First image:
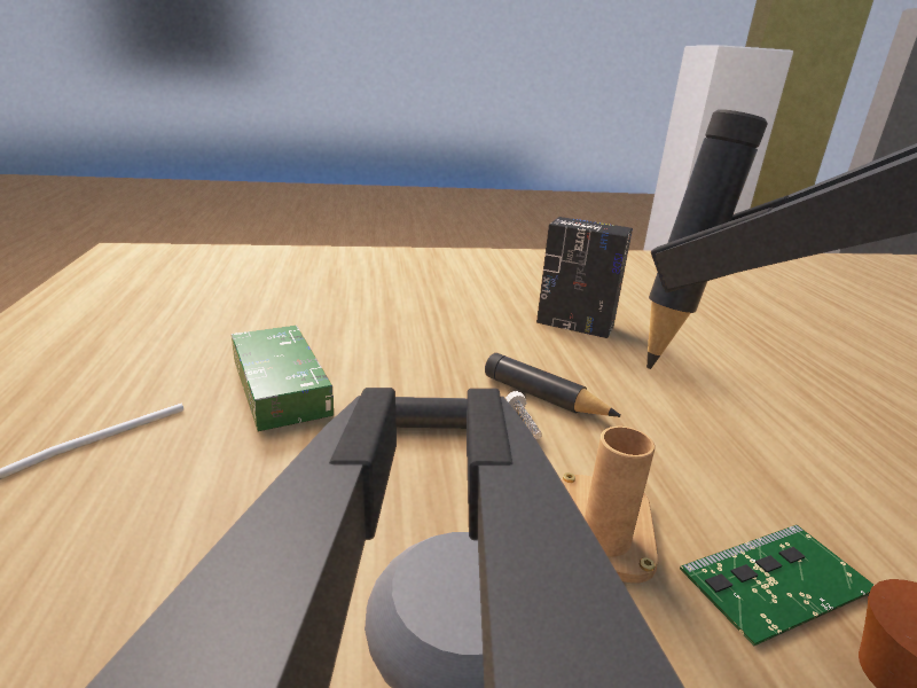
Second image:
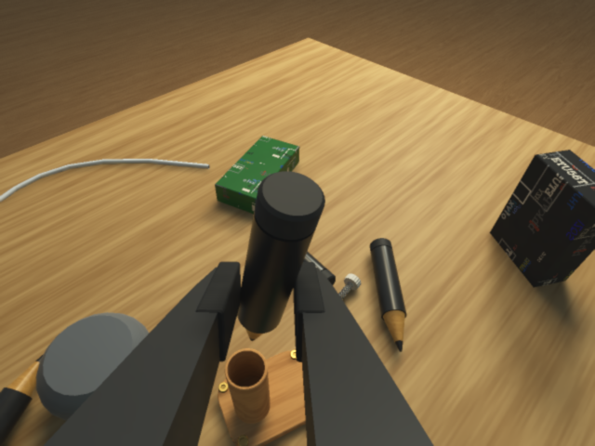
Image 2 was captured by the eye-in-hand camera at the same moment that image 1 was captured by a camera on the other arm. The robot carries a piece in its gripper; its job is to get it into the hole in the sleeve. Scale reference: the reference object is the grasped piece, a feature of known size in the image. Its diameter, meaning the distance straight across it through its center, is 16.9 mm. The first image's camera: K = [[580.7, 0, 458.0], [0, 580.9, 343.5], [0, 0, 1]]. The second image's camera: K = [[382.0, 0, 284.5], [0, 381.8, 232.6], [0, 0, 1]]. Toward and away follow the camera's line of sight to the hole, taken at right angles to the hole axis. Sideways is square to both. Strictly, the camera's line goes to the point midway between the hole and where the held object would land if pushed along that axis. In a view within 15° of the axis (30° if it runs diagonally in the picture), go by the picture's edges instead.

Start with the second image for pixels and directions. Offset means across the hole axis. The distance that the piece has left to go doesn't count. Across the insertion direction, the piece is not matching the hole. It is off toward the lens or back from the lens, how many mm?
Toward the lens, 1.4 mm.

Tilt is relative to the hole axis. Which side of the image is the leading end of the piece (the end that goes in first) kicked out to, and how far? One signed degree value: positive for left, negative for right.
9.0°

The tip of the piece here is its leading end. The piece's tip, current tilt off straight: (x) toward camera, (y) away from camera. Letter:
y

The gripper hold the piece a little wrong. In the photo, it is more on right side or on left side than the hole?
Right side

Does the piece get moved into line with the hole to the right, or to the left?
left
